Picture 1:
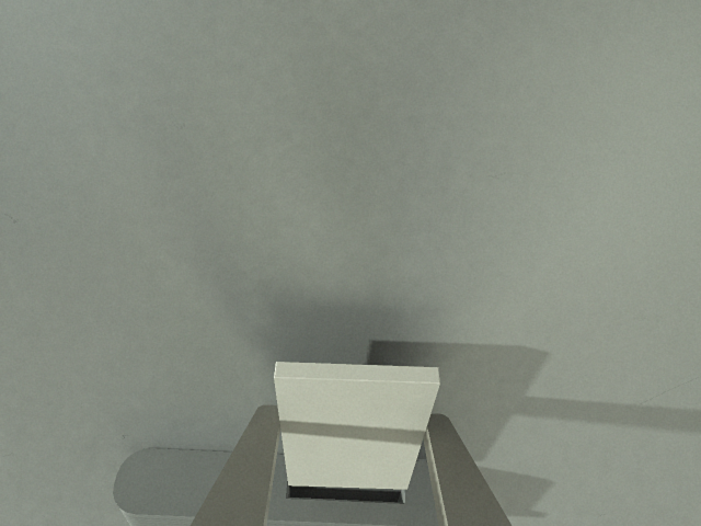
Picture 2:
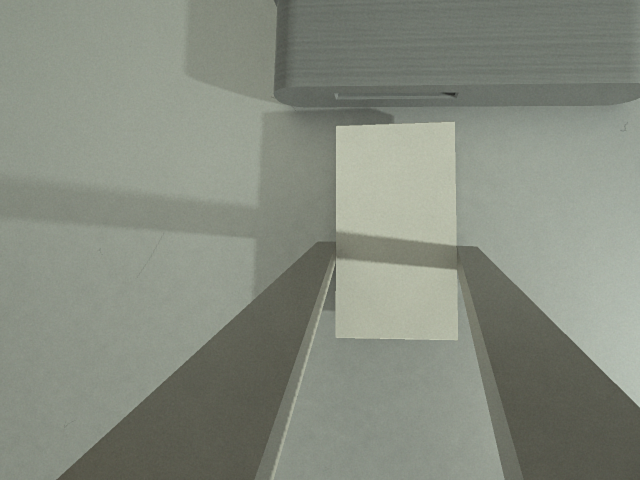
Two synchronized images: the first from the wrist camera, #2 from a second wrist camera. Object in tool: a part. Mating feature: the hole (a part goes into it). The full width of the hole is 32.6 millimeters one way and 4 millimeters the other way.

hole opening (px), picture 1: x=346, y=491
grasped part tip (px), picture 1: x=348, y=480
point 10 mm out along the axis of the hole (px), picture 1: x=348, y=478
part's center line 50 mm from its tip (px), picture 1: x=355, y=393
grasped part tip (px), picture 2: x=394, y=125
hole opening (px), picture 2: x=395, y=96
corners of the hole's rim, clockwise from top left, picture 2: x=336, y=94, x=456, y=93, x=454, y=97, x=338, y=98
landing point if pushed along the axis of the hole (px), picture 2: x=395, y=95
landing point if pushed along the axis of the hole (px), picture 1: x=346, y=492

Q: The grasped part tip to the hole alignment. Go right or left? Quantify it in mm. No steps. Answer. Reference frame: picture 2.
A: 0 mm

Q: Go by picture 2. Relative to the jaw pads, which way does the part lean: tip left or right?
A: left

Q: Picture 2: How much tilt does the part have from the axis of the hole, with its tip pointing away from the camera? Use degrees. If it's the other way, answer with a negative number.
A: 1

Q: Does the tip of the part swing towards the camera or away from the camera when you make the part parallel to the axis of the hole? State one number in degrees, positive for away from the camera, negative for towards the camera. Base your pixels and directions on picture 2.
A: -1

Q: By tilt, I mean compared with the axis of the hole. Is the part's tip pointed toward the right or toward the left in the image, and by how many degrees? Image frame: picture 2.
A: Toward the left, 2°

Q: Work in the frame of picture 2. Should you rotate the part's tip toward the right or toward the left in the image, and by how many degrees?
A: Toward the right, 2°

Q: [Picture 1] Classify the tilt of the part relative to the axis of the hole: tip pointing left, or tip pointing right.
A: right

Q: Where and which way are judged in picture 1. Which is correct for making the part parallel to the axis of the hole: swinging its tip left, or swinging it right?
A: left
